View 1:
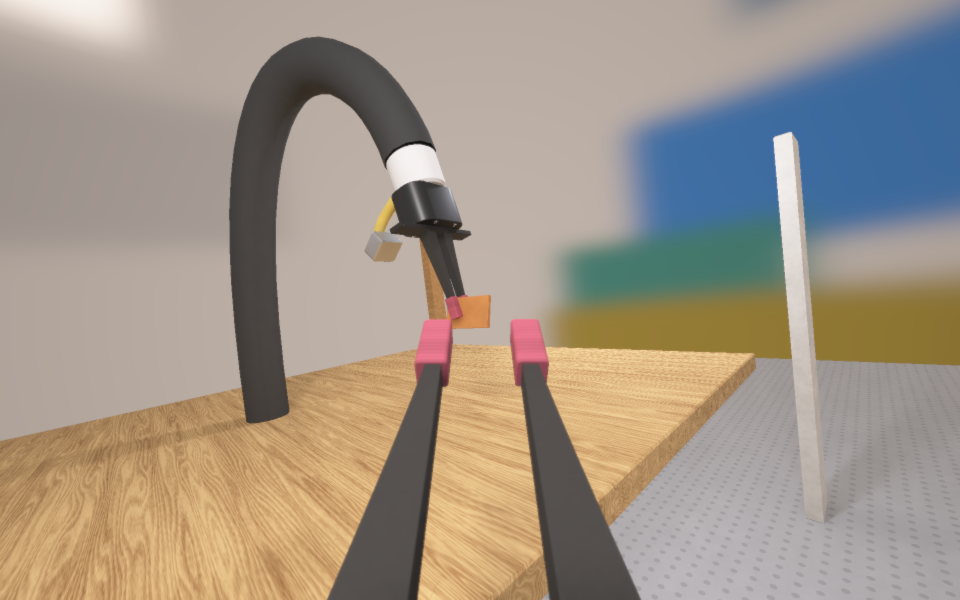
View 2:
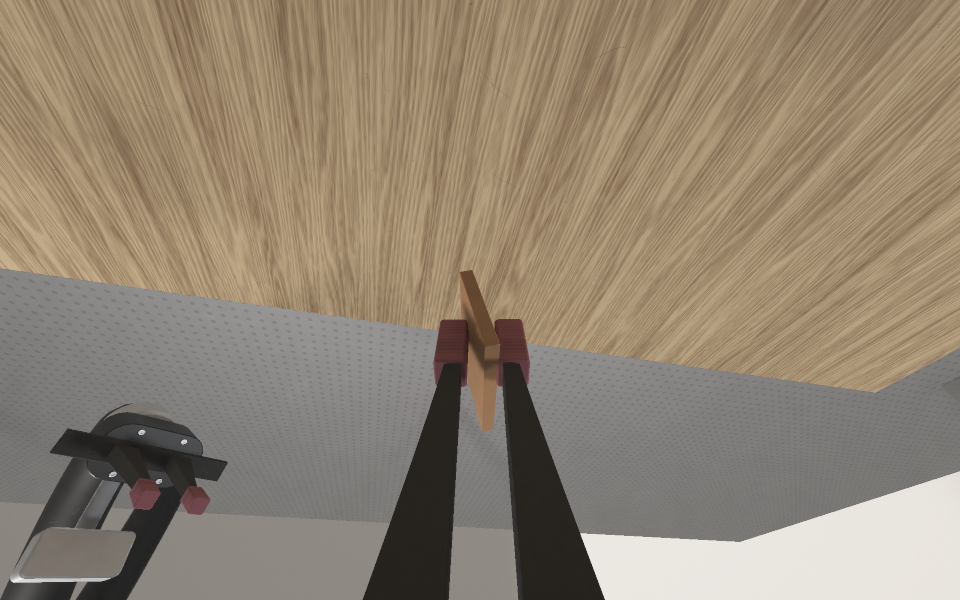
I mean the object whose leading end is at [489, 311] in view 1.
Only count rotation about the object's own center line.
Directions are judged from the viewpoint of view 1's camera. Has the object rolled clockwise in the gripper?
Yes
